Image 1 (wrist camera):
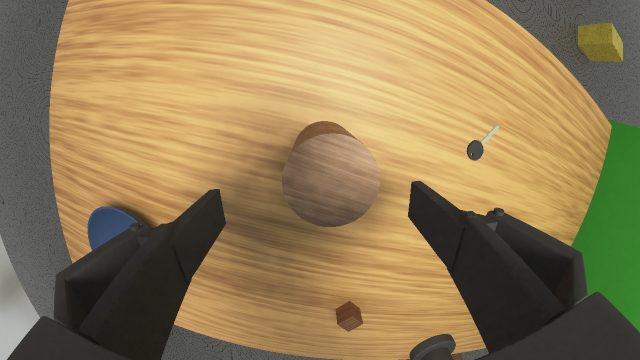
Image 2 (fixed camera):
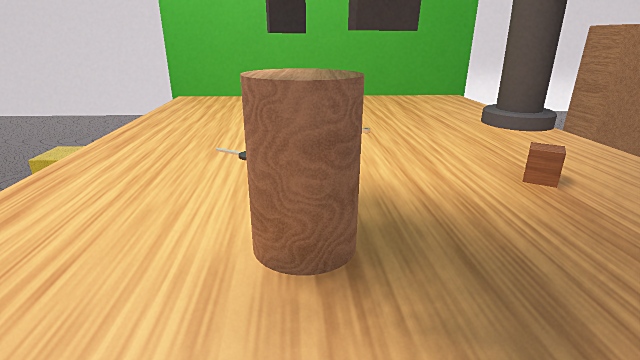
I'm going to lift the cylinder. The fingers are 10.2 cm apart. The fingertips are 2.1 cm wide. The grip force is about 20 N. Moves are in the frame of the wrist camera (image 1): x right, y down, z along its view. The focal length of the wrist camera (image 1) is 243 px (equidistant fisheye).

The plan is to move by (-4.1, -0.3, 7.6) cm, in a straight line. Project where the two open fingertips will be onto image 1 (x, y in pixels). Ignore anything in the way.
(214, 193) and (330, 189)

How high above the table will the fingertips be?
3.7 cm

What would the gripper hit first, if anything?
The cylinder
